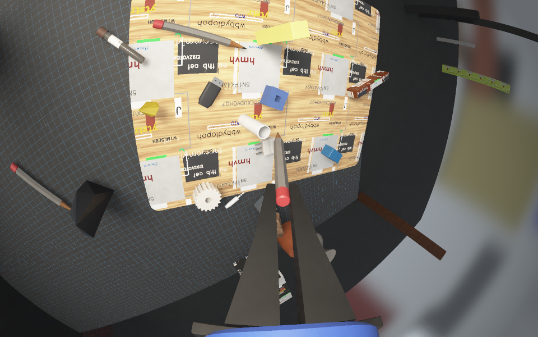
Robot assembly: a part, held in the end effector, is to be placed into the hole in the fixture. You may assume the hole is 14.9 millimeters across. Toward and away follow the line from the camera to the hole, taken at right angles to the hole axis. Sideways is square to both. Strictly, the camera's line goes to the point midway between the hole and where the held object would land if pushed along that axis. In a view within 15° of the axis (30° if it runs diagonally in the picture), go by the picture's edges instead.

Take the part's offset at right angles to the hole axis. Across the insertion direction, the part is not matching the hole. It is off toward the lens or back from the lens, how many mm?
Back from the lens, 17.0 mm.
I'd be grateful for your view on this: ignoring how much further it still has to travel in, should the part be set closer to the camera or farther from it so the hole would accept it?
closer
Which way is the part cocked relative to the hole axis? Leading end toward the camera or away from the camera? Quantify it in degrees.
Away, 22 degrees
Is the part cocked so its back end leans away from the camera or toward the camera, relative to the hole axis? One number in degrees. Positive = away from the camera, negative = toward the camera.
-22
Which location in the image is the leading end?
(277, 132)
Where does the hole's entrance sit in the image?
(264, 132)
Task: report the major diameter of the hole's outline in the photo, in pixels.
13 px
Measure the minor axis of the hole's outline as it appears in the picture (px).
10 px
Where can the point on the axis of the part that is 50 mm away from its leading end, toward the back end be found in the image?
(279, 152)
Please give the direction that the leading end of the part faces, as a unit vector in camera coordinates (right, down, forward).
[0.00, -0.55, 0.84]
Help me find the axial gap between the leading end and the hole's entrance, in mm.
0.4 mm
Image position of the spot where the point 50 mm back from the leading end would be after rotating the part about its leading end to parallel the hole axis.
(302, 146)
